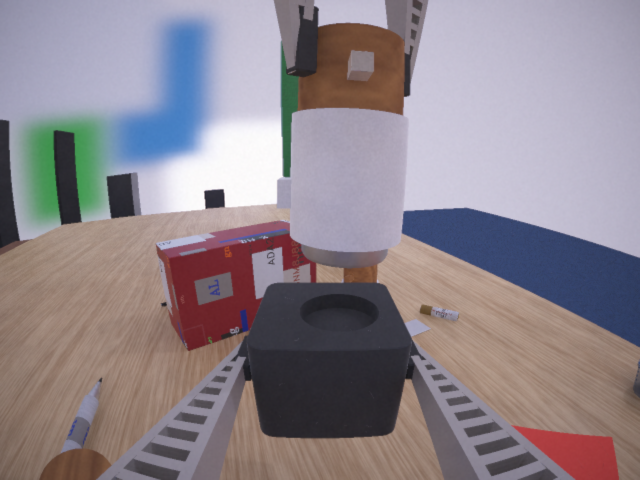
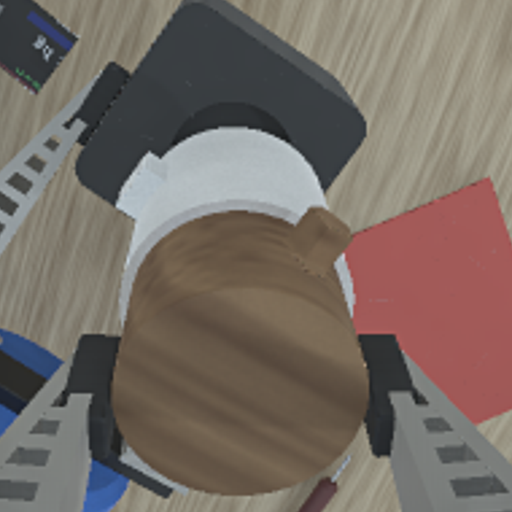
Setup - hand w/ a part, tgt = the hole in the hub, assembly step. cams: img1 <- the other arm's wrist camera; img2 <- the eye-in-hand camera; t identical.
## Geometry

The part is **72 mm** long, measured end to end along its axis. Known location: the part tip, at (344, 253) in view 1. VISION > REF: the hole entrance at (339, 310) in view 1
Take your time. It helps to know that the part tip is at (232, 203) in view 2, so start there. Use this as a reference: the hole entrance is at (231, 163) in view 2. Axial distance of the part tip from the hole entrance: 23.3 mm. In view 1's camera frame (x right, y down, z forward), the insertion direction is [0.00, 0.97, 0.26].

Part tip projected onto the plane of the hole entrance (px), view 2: (231, 171)
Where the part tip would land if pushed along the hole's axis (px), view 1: (342, 312)
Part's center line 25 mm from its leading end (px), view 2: (234, 253)
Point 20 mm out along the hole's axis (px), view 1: (340, 260)
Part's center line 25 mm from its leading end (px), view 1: (348, 180)
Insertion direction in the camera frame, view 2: [0.01, -0.19, 0.98]
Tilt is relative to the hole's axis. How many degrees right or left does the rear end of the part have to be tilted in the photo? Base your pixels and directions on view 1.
2° left.
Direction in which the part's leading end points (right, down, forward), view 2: [0.00, -0.22, 0.97]
